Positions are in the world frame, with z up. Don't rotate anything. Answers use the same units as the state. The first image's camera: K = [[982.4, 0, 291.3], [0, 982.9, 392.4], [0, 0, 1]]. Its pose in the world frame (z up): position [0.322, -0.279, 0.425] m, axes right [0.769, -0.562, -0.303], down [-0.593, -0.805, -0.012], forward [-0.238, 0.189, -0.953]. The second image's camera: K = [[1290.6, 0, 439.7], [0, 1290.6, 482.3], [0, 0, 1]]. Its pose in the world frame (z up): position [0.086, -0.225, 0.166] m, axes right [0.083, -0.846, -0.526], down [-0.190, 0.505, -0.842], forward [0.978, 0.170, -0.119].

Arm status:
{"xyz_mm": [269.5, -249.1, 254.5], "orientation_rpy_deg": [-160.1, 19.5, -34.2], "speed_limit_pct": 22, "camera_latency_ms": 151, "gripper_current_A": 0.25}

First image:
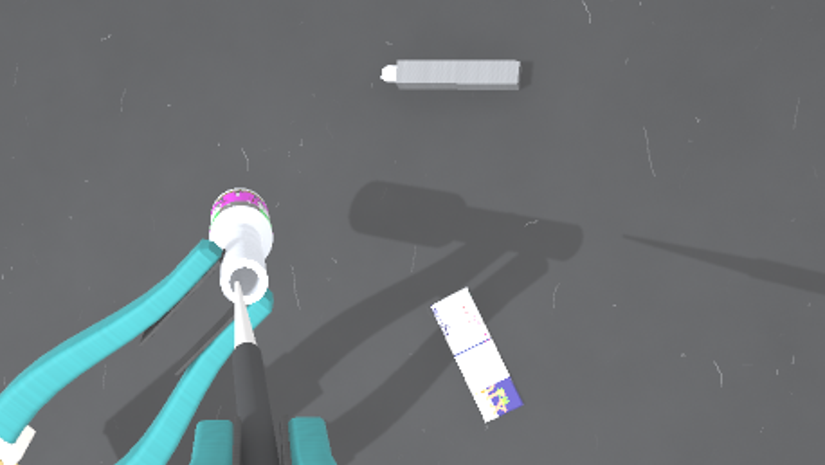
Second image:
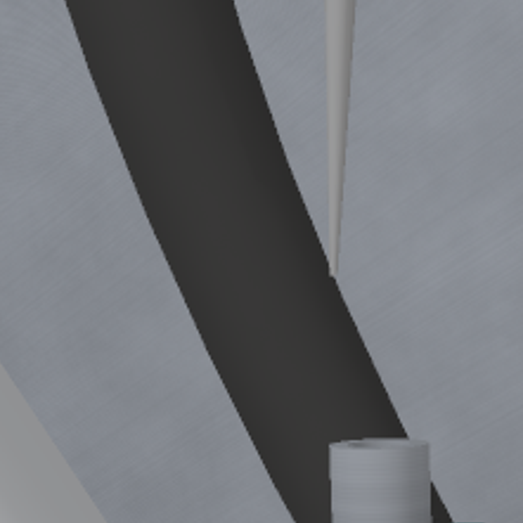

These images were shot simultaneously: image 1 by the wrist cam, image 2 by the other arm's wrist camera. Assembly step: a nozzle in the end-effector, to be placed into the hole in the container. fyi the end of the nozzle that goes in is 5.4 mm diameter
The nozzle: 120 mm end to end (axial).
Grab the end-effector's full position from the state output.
[269.5, -249.1, 254.5]
